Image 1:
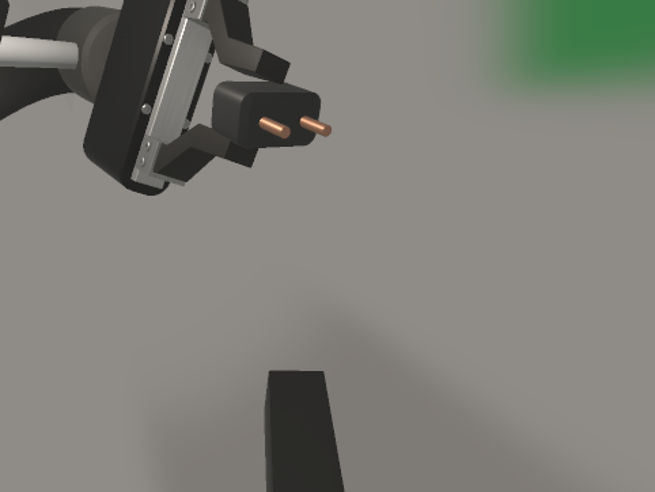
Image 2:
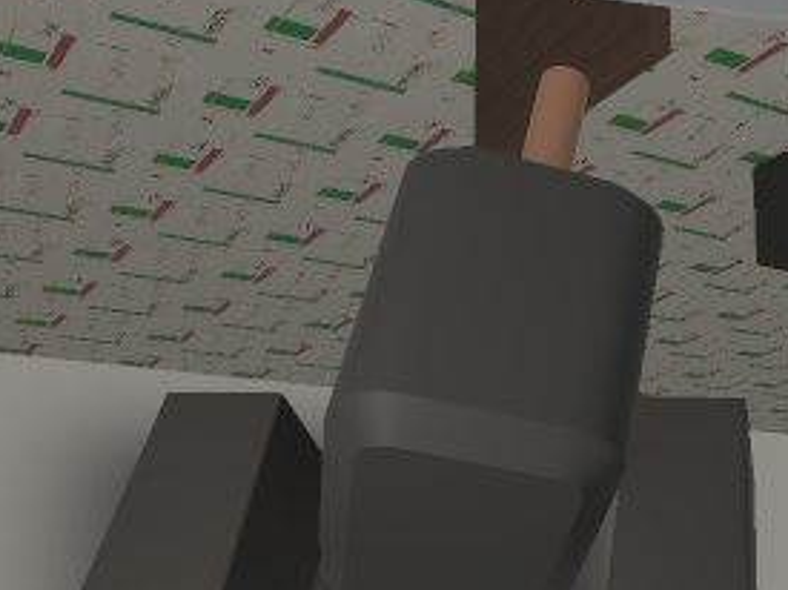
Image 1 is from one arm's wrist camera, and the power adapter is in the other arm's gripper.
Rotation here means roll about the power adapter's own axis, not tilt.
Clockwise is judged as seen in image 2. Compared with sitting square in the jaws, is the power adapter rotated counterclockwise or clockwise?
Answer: clockwise
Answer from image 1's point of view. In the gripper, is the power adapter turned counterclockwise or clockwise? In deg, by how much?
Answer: counterclockwise, 19°
